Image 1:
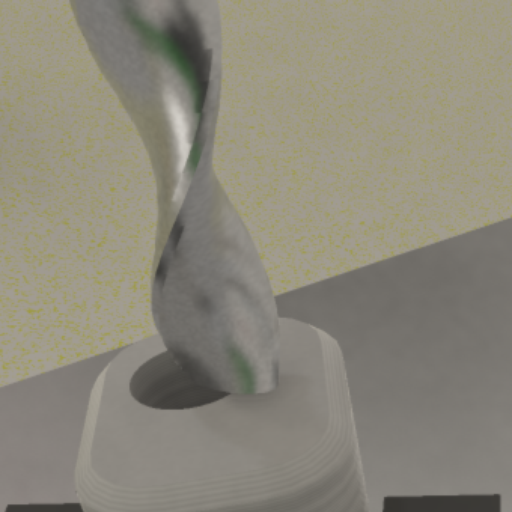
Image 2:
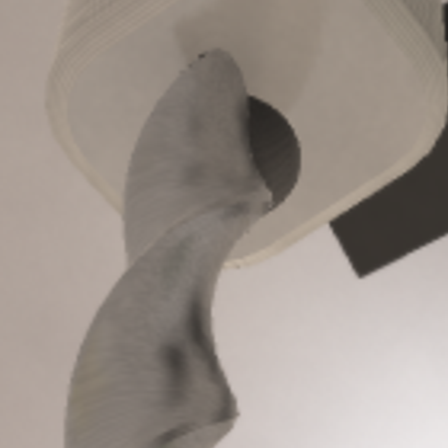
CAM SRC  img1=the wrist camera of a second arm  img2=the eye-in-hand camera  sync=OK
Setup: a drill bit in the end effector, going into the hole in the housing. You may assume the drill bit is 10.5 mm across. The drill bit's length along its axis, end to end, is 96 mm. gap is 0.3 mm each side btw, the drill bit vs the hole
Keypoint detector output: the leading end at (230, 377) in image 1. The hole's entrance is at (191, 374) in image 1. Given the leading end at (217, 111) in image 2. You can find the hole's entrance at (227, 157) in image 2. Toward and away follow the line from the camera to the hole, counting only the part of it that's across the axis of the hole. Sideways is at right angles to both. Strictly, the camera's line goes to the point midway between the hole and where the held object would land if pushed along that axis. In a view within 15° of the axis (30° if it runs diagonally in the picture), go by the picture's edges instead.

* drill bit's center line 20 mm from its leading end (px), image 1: (182, 167)
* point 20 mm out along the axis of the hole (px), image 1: (135, 172)
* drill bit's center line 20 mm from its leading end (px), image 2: (187, 248)
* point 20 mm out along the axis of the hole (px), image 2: (215, 291)
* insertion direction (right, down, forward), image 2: [-0.09, -0.58, 0.81]
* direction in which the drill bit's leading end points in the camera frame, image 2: [-0.04, -0.60, 0.80]
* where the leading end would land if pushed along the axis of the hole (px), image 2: (217, 109)
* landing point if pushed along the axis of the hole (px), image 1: (231, 379)
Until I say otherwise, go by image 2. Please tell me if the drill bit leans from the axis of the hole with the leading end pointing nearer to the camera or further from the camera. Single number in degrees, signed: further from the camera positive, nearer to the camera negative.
-2
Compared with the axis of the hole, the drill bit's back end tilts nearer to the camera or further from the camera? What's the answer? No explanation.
further
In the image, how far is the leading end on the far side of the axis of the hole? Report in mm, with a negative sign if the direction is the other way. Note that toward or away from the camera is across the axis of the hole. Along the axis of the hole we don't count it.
-3.9
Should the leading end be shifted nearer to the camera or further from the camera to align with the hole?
further
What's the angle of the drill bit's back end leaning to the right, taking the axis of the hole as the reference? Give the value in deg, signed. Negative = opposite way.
-3
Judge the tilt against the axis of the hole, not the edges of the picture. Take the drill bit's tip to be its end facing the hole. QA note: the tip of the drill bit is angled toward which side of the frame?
Right
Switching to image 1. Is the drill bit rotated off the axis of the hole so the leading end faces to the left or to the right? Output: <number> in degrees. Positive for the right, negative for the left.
-1
